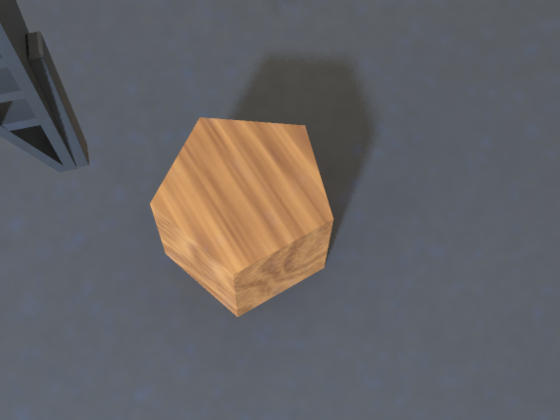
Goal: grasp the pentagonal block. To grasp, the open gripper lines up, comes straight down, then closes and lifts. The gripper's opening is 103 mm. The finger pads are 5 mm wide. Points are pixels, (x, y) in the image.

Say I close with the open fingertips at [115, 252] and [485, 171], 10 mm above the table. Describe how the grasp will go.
It's held firmly, and lifts cleanly.
